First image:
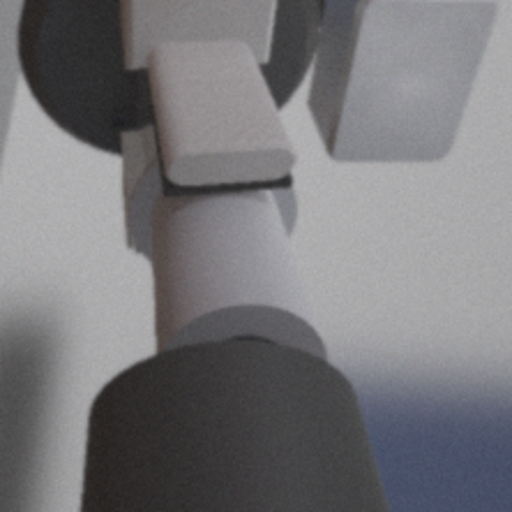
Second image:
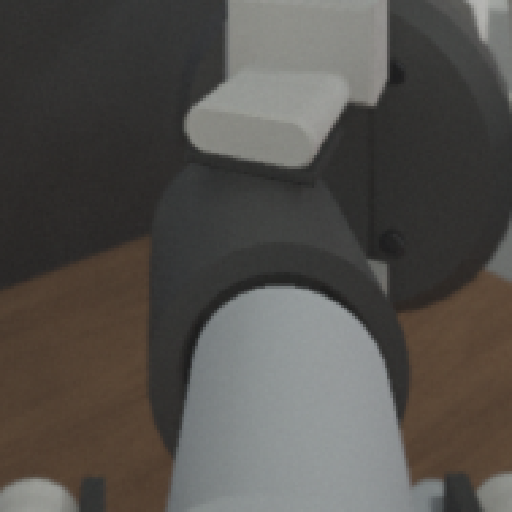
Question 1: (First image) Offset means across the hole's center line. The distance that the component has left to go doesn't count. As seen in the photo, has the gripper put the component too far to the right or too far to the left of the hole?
It has put it too far to the right.
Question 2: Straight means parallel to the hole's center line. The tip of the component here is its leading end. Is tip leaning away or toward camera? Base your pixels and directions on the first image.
toward
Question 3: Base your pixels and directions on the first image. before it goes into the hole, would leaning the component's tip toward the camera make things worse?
yes
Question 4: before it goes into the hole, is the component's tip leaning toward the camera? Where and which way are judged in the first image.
yes
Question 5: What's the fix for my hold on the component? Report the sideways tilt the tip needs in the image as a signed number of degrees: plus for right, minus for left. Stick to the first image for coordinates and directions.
-3°
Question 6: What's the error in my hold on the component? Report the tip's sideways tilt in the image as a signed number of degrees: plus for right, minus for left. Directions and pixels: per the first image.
3°
